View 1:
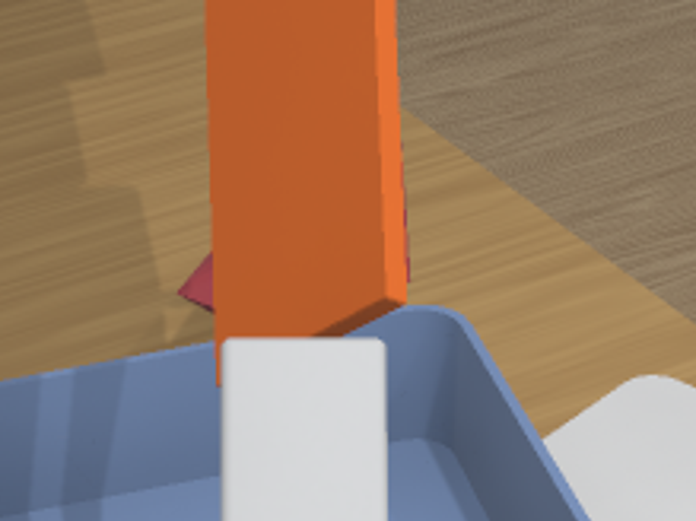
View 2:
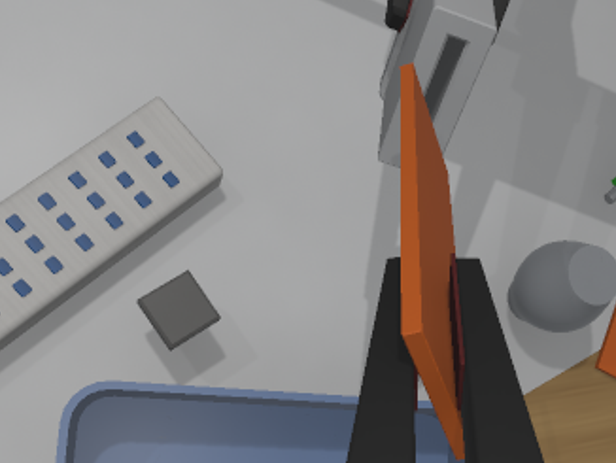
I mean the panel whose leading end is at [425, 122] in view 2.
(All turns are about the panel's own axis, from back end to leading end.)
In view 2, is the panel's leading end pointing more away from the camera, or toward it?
away

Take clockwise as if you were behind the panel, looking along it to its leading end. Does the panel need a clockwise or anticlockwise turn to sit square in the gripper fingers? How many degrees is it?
18° clockwise

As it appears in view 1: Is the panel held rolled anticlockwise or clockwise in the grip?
clockwise
